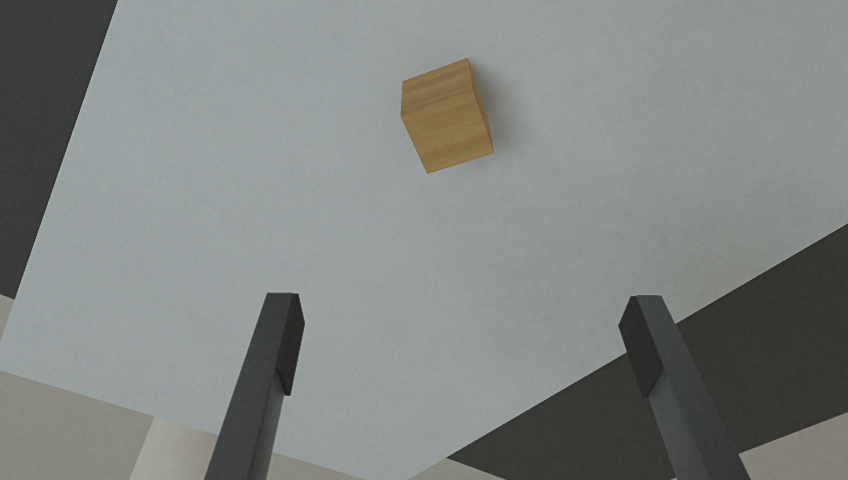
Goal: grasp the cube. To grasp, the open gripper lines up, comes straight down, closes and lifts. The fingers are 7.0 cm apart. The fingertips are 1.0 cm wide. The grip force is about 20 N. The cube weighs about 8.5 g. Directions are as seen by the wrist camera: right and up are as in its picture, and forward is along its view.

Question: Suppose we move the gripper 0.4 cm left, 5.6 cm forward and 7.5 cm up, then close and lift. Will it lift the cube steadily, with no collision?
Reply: No.

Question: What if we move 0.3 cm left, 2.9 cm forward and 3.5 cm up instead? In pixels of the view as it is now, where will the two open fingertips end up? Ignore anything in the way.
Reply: [313, 166] and [571, 168]

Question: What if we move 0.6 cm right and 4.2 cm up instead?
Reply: [330, 115] and [652, 118]

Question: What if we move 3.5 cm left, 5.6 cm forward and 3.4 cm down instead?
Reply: [234, 392] and [451, 393]

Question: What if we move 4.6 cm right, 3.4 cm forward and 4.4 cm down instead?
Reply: [495, 450] and [744, 451]

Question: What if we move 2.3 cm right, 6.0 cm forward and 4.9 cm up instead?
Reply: [414, 136] and [626, 138]

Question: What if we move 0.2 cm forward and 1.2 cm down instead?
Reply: [304, 363] and [620, 365]

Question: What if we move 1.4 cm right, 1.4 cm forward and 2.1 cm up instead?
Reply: [372, 213] and [659, 216]
